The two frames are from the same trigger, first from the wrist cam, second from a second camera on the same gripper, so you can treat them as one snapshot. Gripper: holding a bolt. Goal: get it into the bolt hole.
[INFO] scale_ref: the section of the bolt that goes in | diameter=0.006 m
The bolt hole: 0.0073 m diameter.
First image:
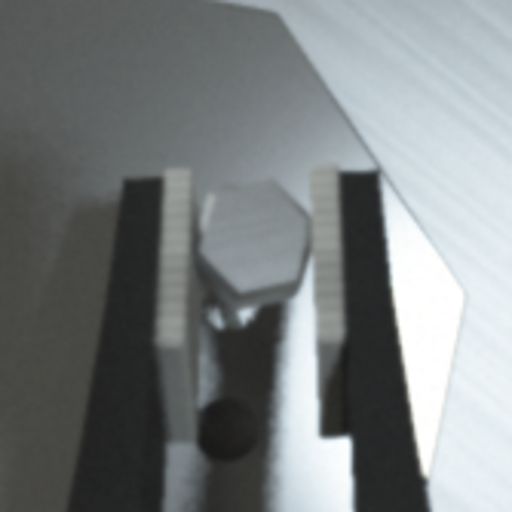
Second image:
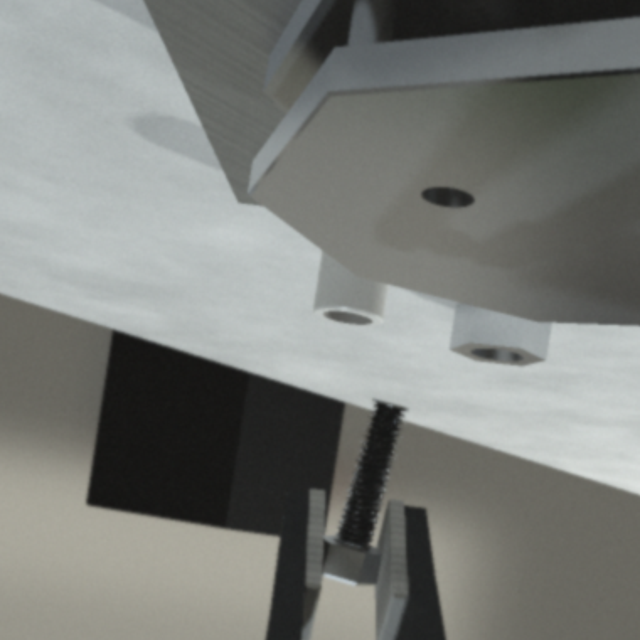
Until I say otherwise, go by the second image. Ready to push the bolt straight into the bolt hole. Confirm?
Not yet. Tilt the bolt's tail end 6.7° right and 8.0° closer to the camera, pivoting on its tip. Shift the bolt 3 mm right and 13 mm closer to the camera. Then guide it straight in.
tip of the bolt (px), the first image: [231, 300]
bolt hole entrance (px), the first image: [226, 430]
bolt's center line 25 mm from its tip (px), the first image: [253, 244]
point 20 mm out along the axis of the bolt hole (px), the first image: [221, 440]
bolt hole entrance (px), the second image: [447, 197]
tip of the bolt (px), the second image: [391, 402]
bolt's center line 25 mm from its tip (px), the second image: [347, 562]
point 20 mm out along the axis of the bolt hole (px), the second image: [424, 344]
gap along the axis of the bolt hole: 26 mm
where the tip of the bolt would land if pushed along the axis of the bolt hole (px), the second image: [418, 226]
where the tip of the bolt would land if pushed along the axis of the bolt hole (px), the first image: [236, 307]
